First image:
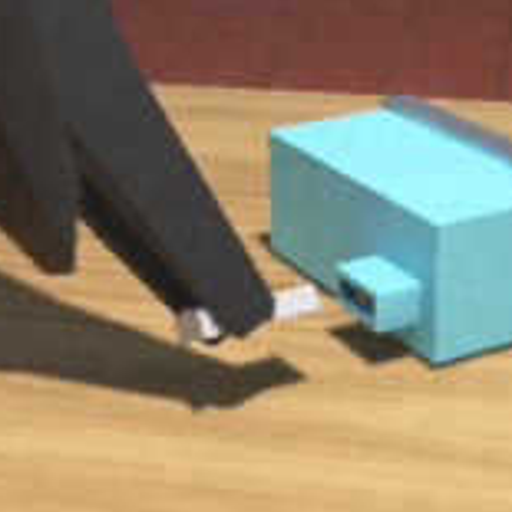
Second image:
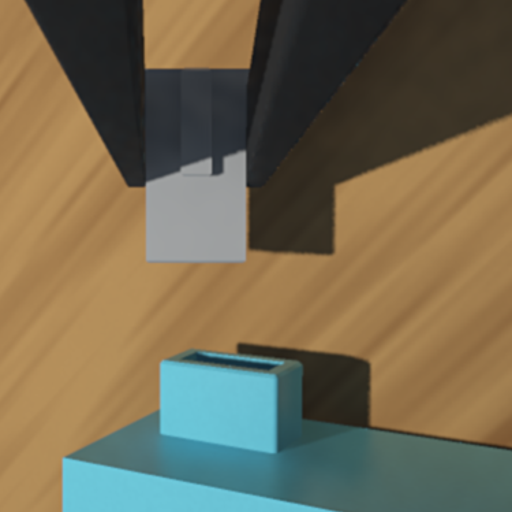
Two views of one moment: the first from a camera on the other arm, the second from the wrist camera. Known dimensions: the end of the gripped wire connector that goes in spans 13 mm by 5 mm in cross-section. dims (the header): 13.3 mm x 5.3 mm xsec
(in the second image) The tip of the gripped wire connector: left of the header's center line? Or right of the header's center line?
left
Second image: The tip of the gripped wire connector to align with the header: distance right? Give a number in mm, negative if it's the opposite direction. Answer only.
4.9
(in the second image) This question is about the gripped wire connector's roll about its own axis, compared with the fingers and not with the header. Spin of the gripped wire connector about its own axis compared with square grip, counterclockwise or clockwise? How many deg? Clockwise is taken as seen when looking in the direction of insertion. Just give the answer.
0 degrees
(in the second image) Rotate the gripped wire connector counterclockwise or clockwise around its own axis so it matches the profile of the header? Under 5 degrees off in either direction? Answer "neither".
clockwise
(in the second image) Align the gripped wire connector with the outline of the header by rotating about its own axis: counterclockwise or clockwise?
clockwise
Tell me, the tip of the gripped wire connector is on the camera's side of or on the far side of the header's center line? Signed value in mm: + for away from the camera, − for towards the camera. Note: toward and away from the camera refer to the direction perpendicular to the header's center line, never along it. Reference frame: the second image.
-2.6
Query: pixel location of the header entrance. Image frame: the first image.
(356, 299)
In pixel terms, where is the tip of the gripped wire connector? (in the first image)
(303, 300)
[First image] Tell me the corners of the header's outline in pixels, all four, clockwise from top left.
(339, 276), (372, 299), (372, 322), (340, 299)
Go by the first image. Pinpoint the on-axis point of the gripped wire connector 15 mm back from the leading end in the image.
(236, 316)
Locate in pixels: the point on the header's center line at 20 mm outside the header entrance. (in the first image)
(270, 320)
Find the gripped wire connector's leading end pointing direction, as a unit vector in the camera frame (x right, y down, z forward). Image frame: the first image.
[0.88, -0.21, 0.43]
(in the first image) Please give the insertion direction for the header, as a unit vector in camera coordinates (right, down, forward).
[0.88, -0.21, 0.43]
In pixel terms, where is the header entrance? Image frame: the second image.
(231, 360)
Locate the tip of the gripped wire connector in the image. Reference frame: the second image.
(194, 260)
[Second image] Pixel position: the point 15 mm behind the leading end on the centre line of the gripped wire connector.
(195, 147)
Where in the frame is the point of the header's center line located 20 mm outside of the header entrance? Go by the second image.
(231, 213)
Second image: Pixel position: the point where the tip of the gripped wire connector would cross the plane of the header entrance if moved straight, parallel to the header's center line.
(194, 364)
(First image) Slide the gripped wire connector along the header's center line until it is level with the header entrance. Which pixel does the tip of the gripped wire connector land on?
(364, 285)
